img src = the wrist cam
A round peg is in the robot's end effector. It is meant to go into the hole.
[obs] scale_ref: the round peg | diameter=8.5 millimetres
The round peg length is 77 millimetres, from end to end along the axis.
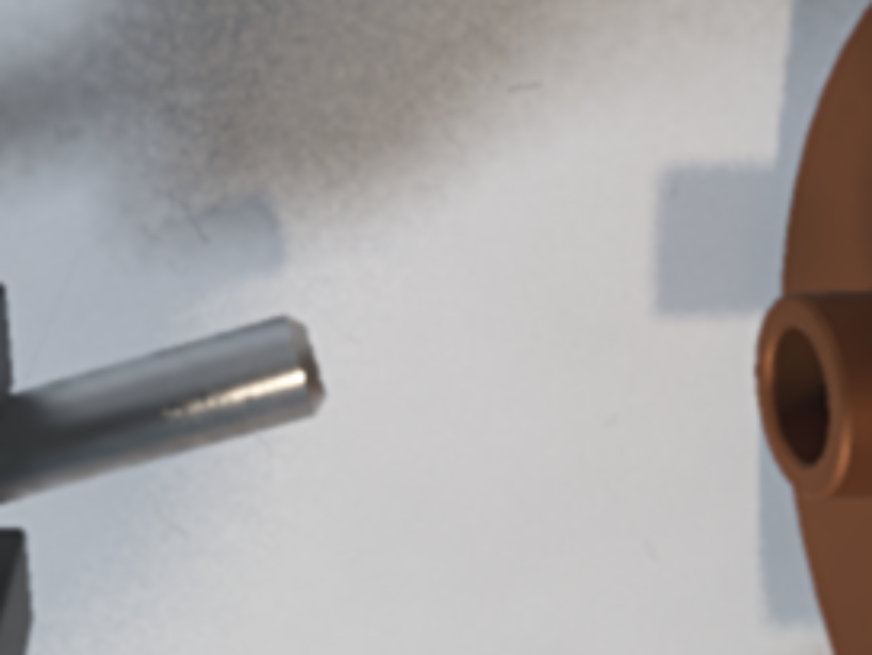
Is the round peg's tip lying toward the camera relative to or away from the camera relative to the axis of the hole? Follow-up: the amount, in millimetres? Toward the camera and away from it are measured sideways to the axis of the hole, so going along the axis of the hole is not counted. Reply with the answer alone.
away, 1.6 mm
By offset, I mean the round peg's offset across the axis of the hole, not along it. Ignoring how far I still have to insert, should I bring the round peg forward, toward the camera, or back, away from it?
I should bring it forward.
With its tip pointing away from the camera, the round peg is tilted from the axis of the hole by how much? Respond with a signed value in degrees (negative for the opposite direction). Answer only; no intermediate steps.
-6
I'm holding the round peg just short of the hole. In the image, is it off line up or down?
up
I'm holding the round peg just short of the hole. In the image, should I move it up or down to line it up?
down
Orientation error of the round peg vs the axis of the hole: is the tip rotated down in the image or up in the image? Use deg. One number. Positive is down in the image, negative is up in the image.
-14
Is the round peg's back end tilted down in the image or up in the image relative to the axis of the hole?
down
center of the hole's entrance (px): [795, 395]
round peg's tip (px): [316, 360]
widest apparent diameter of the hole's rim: 137 px
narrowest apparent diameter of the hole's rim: 58 px
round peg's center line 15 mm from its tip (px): [138, 411]
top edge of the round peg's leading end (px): [305, 324]
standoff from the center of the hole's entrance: 36.4 mm
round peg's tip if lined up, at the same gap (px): [320, 410]
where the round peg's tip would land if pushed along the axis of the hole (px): [780, 344]
